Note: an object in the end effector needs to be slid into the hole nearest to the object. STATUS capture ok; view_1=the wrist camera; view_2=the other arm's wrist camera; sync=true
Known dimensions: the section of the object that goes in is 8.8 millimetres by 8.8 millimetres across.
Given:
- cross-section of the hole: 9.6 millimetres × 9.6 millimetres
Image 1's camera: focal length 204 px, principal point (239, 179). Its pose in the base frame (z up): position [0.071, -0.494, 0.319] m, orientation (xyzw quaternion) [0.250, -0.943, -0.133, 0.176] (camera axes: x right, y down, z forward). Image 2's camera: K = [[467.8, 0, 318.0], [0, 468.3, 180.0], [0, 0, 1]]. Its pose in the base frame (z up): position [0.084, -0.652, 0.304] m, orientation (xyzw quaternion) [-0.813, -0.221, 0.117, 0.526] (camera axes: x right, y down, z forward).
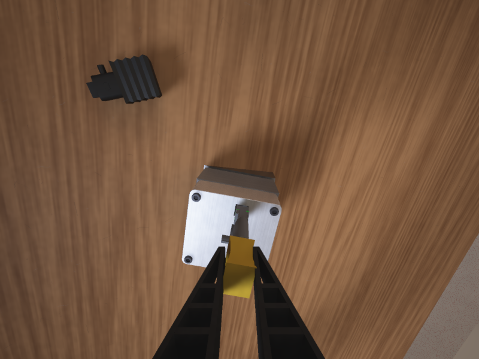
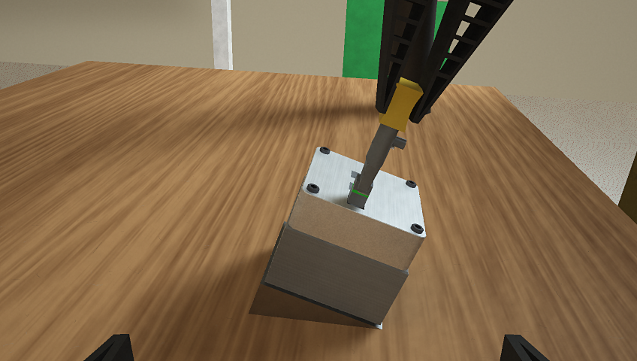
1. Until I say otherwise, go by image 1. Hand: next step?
It's lined up and straight, so slide it straight in.
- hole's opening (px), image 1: (241, 211)
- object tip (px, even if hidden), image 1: (241, 211)
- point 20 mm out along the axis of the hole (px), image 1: (240, 224)
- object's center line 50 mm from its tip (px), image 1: (239, 255)
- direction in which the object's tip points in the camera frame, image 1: [0.03, -0.30, 0.95]
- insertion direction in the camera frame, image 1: [0.03, -0.30, 0.95]
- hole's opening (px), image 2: (356, 202)
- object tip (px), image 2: (355, 201)
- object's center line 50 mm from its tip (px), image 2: (394, 115)
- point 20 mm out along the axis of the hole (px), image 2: (370, 169)
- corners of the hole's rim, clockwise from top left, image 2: (348, 194), (364, 201), (364, 209), (346, 203)
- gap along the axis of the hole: 0.2 mm
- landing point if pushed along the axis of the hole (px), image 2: (355, 202)
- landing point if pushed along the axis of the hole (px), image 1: (241, 211)
